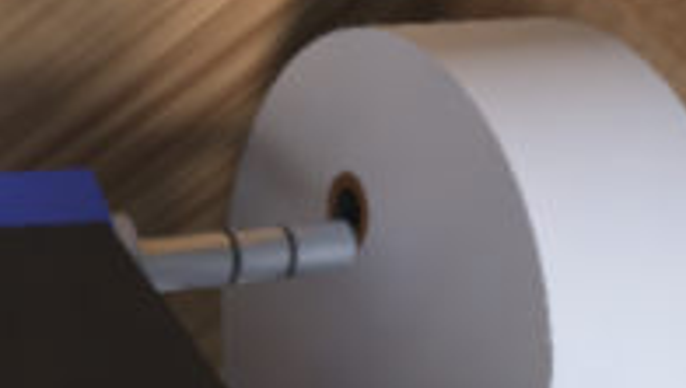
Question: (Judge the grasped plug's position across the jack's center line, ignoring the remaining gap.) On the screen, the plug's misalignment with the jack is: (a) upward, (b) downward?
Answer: (b) downward
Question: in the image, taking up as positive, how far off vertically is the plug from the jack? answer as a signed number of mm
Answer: -3.9 mm
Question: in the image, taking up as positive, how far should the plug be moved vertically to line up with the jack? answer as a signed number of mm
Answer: +3.9 mm
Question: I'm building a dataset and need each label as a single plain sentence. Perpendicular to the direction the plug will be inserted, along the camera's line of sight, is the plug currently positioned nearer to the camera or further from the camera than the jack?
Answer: It is positioned nearer to the camera.
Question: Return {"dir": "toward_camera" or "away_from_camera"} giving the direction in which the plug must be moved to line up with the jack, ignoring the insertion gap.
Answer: {"dir": "away_from_camera"}
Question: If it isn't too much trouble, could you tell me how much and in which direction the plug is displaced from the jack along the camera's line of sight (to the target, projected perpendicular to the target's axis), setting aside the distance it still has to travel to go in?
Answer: 3.7 mm toward the camera
